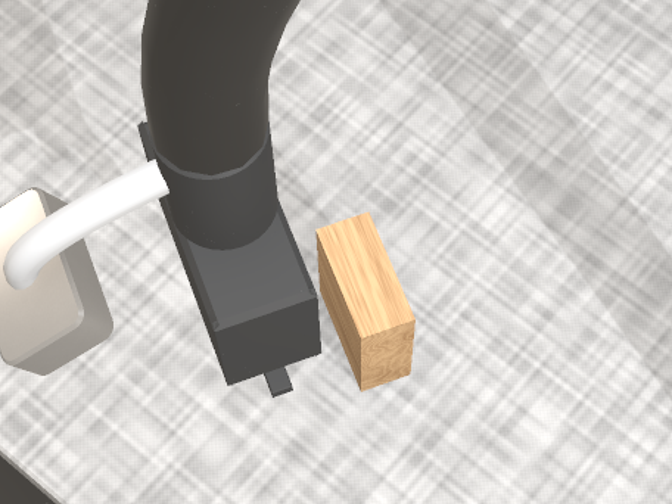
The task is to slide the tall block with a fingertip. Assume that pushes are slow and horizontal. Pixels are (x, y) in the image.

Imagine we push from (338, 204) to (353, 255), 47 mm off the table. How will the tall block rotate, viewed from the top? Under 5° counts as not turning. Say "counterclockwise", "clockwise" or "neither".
neither
